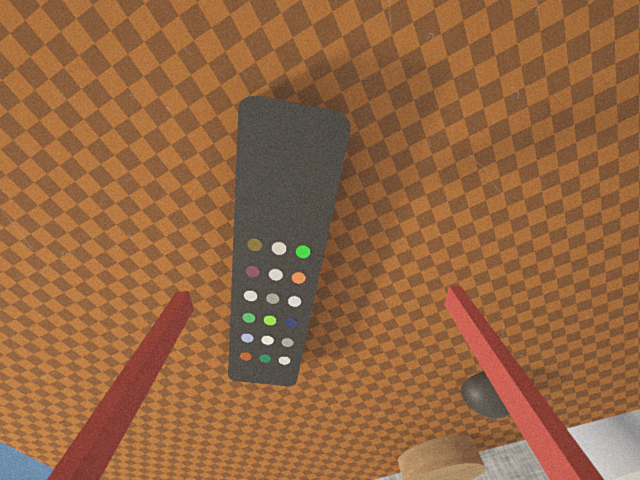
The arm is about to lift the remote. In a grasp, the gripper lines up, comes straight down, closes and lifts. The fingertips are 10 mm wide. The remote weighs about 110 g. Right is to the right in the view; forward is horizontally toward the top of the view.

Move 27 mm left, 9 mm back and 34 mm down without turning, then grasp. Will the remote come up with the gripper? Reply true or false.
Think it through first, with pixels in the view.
Open fingertips: [169, 271] and [366, 267]
Their height above the table: 12 mm
Way in: clear.
The fingers overlap it by 6 mm from their tips.
Width at the pads: 47 mm
Once gripped, the pads press on it about 10° from head-on.
Weight: about 110 g
Center of mass: [277, 271], 4 mm horizontally from the middle of where it's gripped
The pads can hold that.
Answer: true
